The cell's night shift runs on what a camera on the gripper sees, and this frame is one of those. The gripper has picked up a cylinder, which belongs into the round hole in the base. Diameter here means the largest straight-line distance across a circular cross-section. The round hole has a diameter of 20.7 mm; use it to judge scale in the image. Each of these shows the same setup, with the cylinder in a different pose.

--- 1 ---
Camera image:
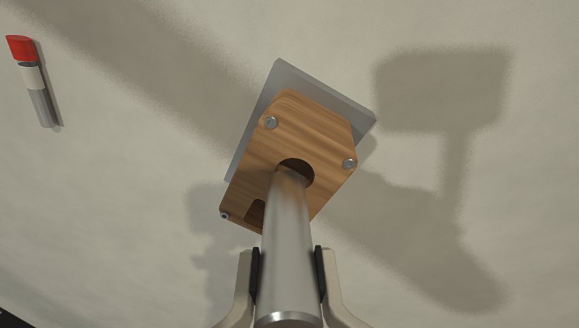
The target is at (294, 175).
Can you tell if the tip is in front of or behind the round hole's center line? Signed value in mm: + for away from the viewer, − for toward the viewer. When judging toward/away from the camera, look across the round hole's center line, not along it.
5.6

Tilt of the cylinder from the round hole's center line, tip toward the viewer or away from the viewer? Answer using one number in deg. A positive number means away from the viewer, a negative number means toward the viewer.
2

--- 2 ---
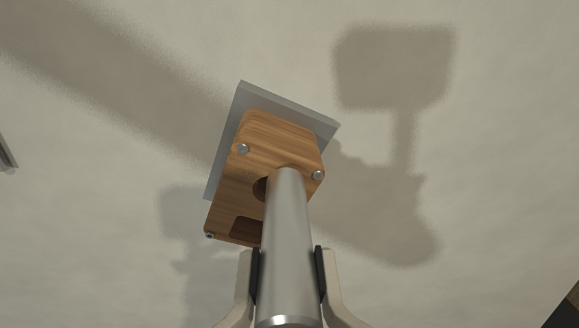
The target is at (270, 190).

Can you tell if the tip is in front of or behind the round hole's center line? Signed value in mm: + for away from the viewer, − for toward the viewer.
-11.0

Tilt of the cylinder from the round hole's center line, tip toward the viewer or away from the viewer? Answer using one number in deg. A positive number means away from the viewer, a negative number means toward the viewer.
0

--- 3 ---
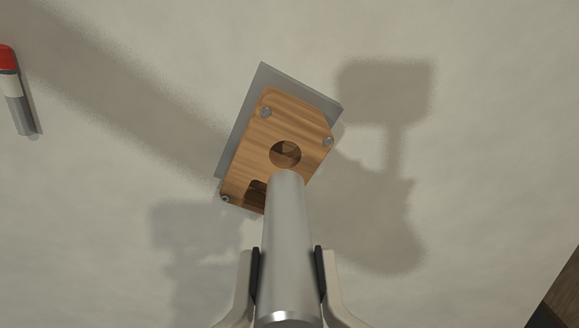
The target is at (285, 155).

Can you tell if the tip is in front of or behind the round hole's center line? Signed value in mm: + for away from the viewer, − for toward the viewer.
0.0

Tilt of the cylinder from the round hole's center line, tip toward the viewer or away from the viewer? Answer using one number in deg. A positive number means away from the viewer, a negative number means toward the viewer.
0

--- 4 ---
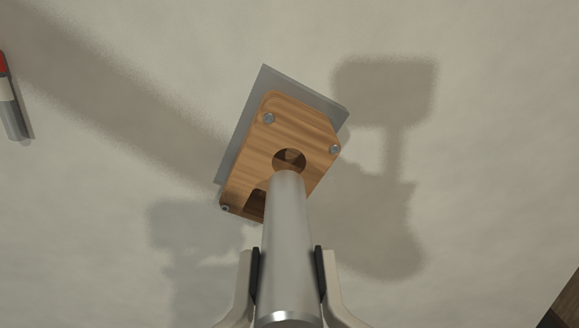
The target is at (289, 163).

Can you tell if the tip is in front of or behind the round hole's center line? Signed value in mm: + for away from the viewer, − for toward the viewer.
0.0

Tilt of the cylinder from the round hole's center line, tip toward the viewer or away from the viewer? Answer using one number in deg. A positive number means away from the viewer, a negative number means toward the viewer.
0
